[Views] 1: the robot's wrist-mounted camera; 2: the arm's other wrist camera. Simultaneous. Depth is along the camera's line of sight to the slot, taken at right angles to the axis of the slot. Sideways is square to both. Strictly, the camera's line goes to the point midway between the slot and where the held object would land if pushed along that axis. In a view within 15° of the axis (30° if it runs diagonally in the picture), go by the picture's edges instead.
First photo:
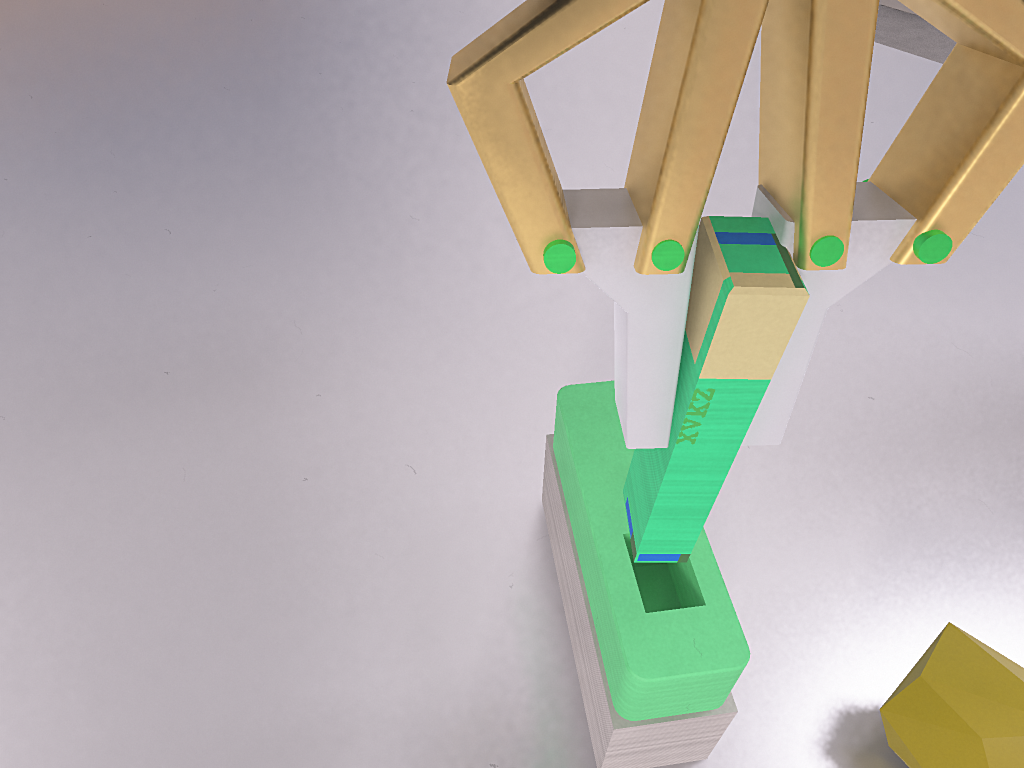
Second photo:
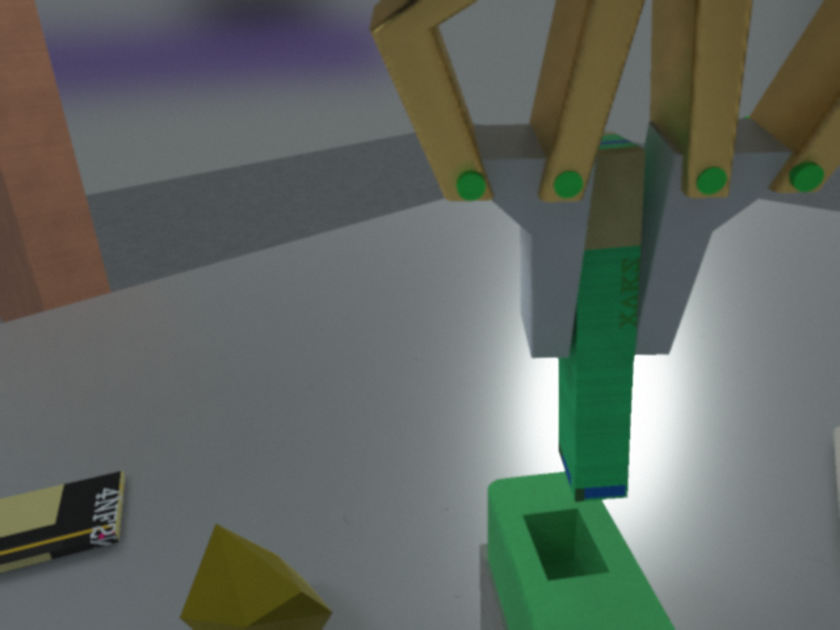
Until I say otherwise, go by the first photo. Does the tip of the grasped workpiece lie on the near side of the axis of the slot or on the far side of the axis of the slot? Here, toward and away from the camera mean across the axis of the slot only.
Near side
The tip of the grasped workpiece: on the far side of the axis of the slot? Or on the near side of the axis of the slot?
Near side
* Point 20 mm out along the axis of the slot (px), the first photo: (677, 521)
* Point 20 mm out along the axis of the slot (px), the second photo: (567, 473)
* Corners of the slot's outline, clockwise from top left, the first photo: (622, 534), (678, 527), (706, 605), (645, 613)
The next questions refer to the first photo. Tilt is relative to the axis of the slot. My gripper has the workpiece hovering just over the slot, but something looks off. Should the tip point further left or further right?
Further right.
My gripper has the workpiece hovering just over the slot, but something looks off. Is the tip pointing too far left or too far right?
Too far left.
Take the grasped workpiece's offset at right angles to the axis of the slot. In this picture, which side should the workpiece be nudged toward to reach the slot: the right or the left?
It should be nudged toward the right.
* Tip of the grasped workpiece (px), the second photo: (590, 475)
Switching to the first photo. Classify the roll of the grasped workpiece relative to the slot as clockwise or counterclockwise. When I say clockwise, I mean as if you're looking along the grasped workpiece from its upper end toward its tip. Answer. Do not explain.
Clockwise
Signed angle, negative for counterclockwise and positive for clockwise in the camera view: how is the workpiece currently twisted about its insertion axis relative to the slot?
7°
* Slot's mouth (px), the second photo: (563, 542)
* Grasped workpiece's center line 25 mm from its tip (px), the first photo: (678, 457)
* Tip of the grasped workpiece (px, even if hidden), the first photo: (652, 527)
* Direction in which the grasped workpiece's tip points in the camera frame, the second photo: [0.08, 0.91, 0.40]
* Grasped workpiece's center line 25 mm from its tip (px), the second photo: (592, 378)
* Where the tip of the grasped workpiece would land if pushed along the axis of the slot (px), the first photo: (640, 570)
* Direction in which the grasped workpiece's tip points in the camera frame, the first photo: [-0.05, 0.67, 0.74]
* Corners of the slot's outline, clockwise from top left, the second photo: (522, 515), (577, 508), (610, 572), (547, 580)
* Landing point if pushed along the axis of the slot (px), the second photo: (585, 539)
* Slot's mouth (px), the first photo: (662, 568)
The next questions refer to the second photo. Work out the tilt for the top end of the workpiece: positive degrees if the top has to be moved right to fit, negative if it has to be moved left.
+3°
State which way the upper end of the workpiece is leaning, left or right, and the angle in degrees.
Left, 3 degrees
